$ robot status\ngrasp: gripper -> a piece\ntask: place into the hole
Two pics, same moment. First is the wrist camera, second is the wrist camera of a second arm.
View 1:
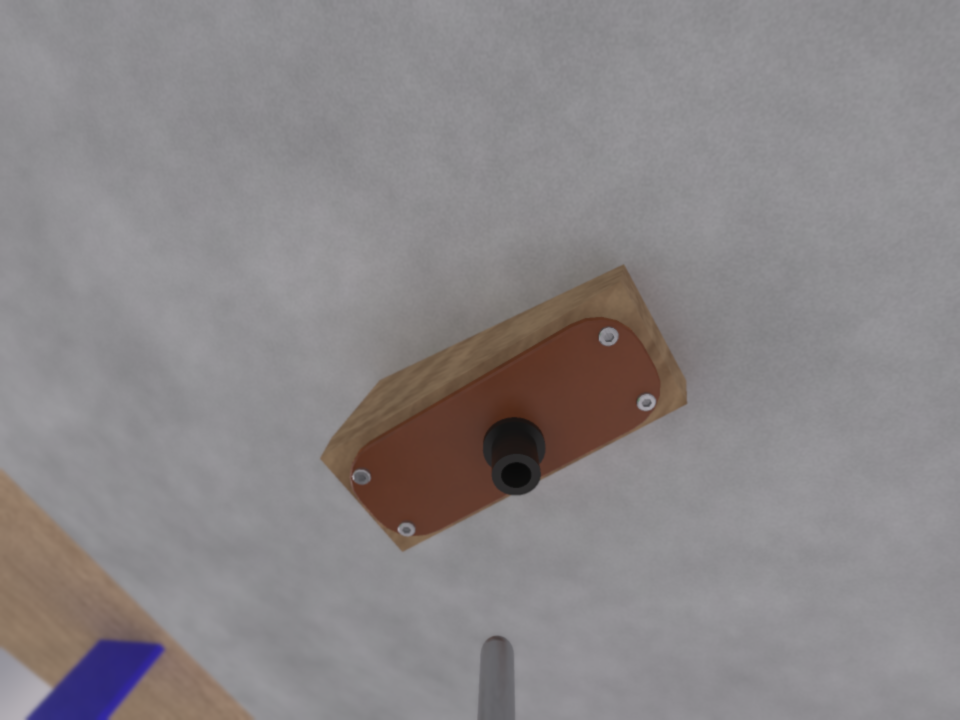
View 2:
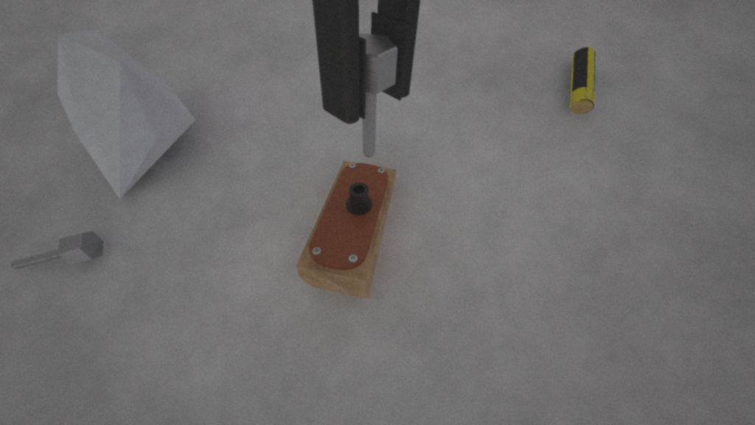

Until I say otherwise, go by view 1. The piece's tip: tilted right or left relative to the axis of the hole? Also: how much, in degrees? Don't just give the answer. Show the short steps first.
Tip at [497, 639]
10 mm back along its center line: [496, 699]
If it were straight, that would be at [498, 699]
The difference has a component of 1.7 px left
At about 6.9 px/mm, that's 1.7 / 6.9 = 0.2 mm
Its rear end leans asin(0.2 / 10) = 1° that way, so its tip points right
=> right, 1 degree
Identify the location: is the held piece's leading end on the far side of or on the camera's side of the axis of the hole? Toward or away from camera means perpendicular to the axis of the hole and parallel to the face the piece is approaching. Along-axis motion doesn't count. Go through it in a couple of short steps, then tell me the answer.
View 1: tip at [497, 639], hole at [516, 475]
View 2: tip at [369, 155], hole at [359, 189]
Let g be the gap along the axis, d the offset away from view 1's camera, and s the offset to the right in view 1
s ≈ -4.8 mm
In view 1 it looks 25.9 mm out along the axis: 0.56 g + 0.83 d + 0.03 s = 25.9
In view 2 it looks 14.3 mm out along the axis: 0.72 g - 0.49 d + 0.5 s = 14.3
Solving: g = 30.5 mm, d = 10.8 mm
=> far side
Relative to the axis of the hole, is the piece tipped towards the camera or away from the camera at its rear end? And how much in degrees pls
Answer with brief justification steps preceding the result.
If it were straight, the piece would be seen about 50° from end-on
It's seen about 50° from end-on
Its rear end leans 50 - 50 = 0°
=> 0 degrees
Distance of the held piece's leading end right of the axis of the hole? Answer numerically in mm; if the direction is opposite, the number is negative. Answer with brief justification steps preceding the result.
Tip at [497, 639], hole at [516, 475]
Gap along the axis ≈ 30.4 mm
Pushed straight in, it lands at [495, 518]
Its miss has a component of 22.3 px left
Scale that way ≈ 4.68 px/mm
Offset = 22.3 / 4.68 = 4.8 mm
=> -4.8
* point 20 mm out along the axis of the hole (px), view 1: [521, 541]
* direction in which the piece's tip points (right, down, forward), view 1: [0.03, -0.38, 0.93]
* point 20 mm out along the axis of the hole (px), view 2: [358, 158]
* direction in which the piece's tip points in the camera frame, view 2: [-0.02, 0.65, 0.76]
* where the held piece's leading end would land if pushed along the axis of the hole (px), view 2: [367, 204]
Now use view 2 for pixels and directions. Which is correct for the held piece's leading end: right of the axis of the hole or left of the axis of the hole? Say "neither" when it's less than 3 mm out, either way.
right
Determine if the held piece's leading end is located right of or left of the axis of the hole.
right
